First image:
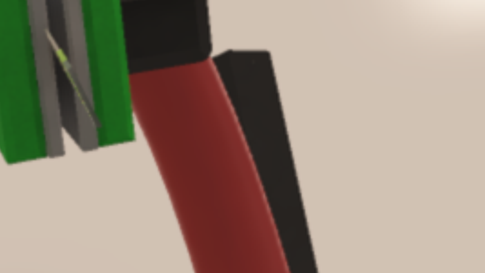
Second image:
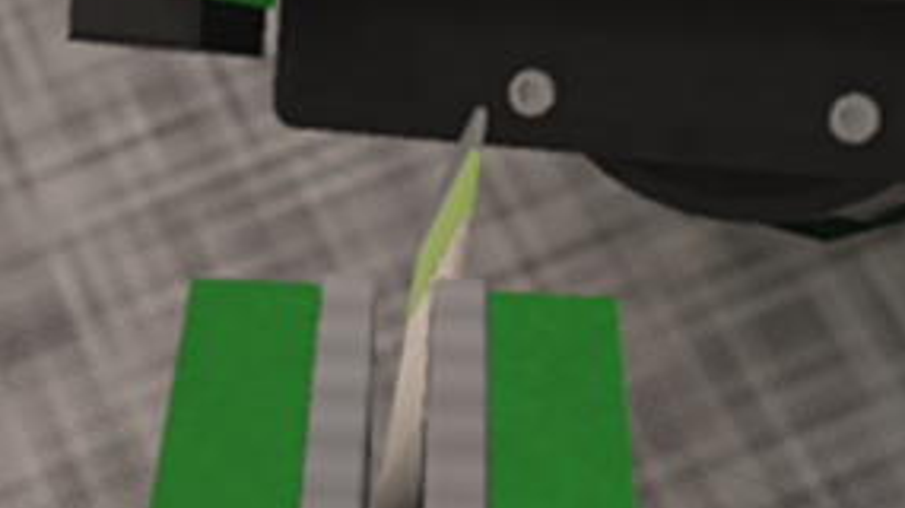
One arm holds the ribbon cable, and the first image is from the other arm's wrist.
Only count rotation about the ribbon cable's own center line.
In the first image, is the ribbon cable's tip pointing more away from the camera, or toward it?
toward
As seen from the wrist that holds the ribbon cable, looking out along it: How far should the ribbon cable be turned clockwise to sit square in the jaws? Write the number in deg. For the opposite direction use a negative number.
-19
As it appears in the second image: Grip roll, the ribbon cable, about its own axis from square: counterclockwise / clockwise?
clockwise
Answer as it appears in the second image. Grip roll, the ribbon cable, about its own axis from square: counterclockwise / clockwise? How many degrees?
clockwise, 19°
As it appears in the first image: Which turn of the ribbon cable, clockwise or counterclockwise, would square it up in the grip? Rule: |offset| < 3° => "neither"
clockwise
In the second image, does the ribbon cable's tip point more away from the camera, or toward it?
away
